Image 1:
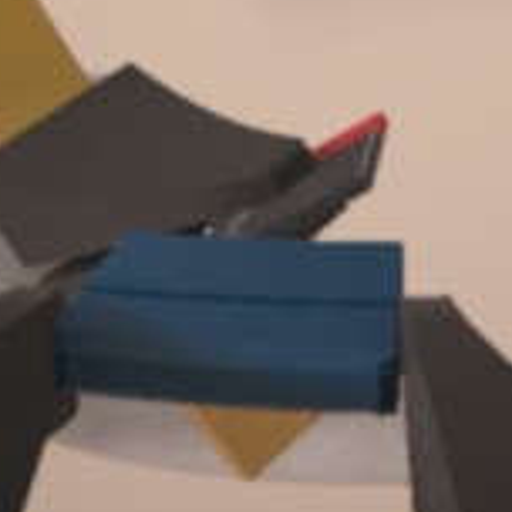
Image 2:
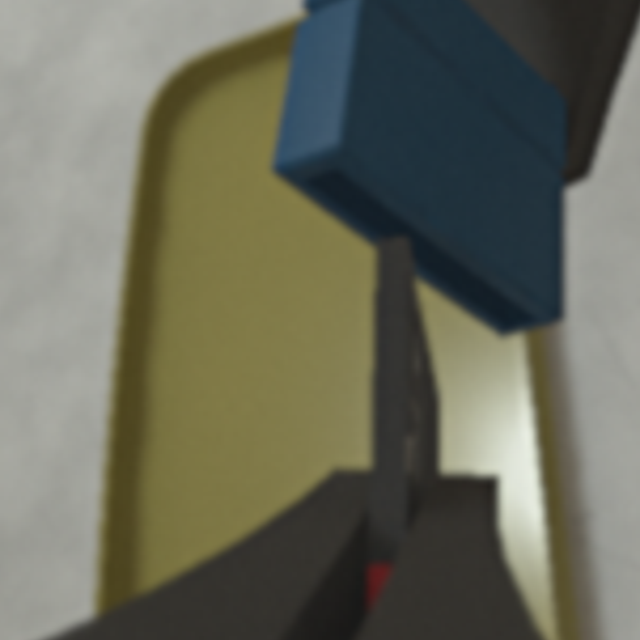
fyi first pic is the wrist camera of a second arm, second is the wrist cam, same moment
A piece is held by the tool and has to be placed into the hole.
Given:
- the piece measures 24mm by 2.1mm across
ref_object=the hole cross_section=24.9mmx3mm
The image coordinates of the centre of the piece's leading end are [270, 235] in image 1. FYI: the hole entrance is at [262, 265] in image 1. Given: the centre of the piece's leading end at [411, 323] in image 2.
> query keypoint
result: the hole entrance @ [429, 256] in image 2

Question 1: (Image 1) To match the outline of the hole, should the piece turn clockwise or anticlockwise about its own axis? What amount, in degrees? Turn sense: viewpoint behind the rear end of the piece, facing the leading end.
Anticlockwise, 32°
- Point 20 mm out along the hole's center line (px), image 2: [413, 514]

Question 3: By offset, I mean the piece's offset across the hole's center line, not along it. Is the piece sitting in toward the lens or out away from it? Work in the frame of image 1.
in

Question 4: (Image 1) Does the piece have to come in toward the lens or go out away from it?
out
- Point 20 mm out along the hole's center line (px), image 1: [287, 199]
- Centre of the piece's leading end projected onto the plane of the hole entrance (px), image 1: [262, 254]
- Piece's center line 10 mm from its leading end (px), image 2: [410, 451]
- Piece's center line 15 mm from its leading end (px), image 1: [291, 194]
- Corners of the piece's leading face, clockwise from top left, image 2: [375, 237], [408, 236], [439, 391], [413, 391]
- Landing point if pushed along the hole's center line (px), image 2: [415, 261]

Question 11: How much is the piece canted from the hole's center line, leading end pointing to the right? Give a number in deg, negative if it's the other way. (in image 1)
-3

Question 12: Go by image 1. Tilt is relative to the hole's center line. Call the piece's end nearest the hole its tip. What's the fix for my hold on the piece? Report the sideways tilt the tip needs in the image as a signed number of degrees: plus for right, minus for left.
3°

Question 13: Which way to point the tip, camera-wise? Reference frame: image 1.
Away from the camera.

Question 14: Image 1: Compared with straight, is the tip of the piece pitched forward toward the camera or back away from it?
The tip is pitched forward toward the camera.
